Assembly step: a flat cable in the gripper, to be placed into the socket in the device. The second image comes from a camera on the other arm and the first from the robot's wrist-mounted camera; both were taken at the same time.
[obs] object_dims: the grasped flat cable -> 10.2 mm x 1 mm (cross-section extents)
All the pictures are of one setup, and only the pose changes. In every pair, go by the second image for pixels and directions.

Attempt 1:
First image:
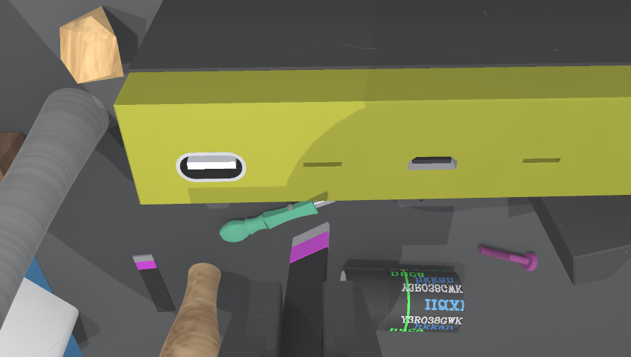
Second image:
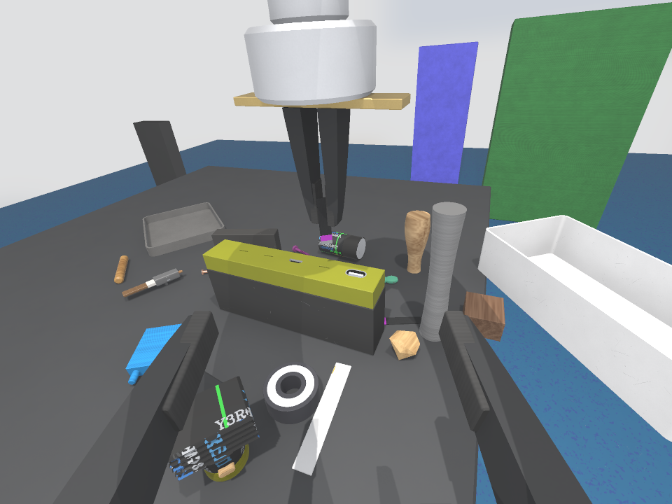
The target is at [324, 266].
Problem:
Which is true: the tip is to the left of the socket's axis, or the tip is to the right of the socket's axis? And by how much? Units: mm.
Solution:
Right, 4.2 mm
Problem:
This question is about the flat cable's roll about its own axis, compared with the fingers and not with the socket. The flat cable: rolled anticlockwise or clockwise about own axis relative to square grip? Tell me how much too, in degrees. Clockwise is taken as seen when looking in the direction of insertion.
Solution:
Anticlockwise, 31 deg
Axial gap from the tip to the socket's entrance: 25.0 mm

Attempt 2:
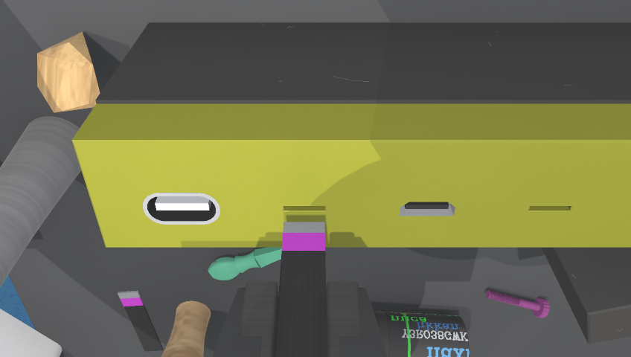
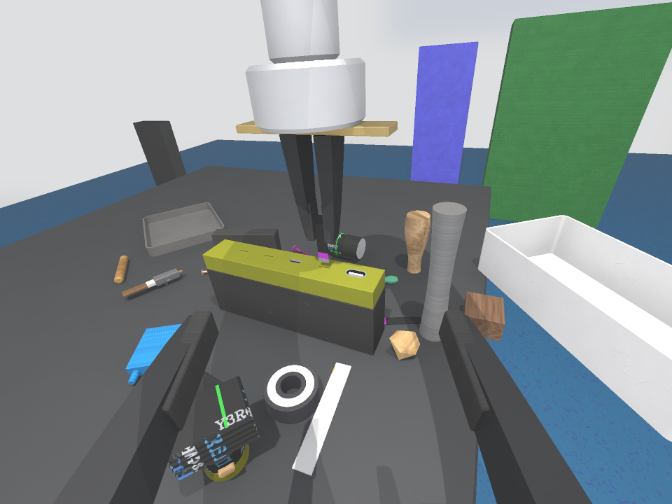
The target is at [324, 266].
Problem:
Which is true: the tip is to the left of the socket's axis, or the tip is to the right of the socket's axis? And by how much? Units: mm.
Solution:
0.0 mm
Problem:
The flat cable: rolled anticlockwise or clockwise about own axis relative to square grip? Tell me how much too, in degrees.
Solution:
0 deg
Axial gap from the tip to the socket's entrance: 5.7 mm

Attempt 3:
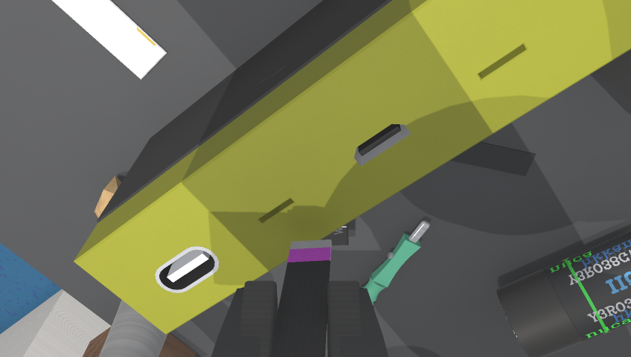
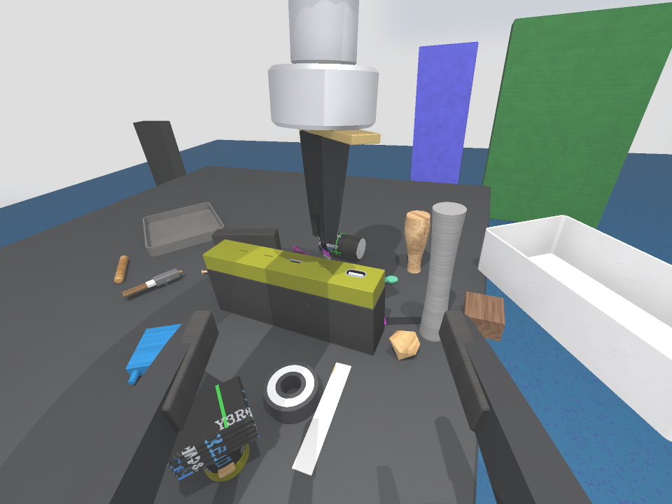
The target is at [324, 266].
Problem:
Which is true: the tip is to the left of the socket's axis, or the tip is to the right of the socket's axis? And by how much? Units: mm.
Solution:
Right, 3.6 mm
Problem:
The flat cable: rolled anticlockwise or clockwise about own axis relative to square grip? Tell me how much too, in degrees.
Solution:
Anticlockwise, 5 deg
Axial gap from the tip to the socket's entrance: 2.4 mm
